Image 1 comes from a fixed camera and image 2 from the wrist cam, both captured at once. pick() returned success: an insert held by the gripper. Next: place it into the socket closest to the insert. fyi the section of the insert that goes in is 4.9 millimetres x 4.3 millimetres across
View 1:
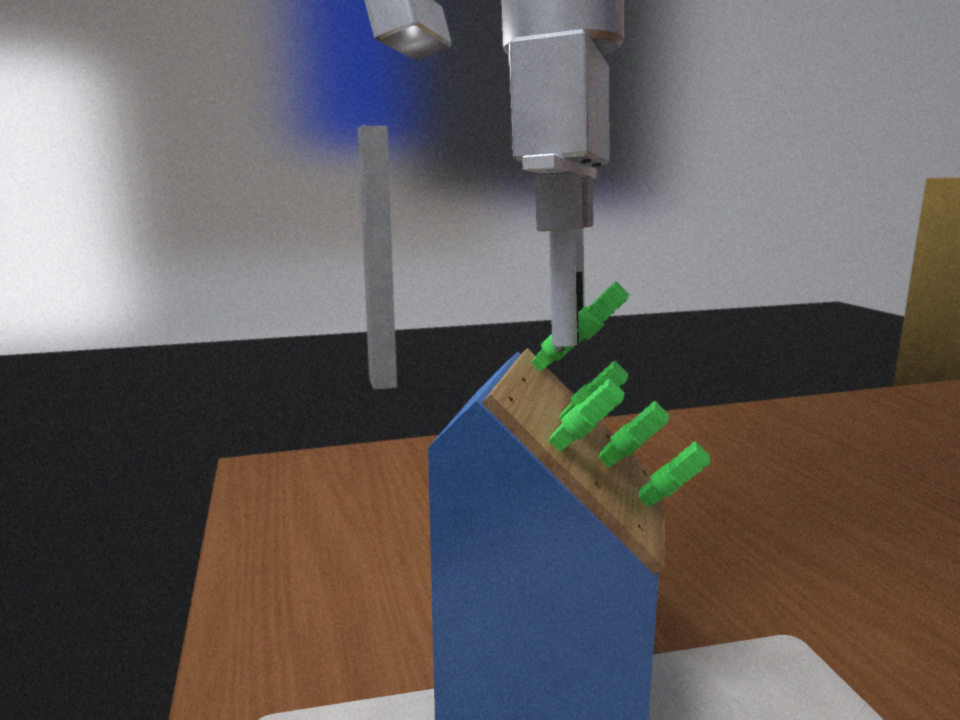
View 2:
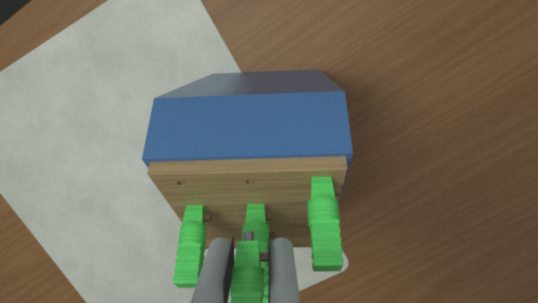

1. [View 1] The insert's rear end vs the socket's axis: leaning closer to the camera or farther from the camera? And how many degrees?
0 degrees
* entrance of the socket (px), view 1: [525, 381]
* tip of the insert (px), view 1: [557, 350]
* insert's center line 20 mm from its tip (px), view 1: [584, 325]
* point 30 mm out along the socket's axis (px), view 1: [563, 345]
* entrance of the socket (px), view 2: [250, 182]
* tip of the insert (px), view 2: [248, 232]
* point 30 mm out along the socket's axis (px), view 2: [249, 241]
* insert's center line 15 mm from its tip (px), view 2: [248, 265]
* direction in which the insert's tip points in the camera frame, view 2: [0.00, -0.86, 0.52]
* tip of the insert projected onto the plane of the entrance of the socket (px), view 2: [250, 182]
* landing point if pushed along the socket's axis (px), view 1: [525, 381]
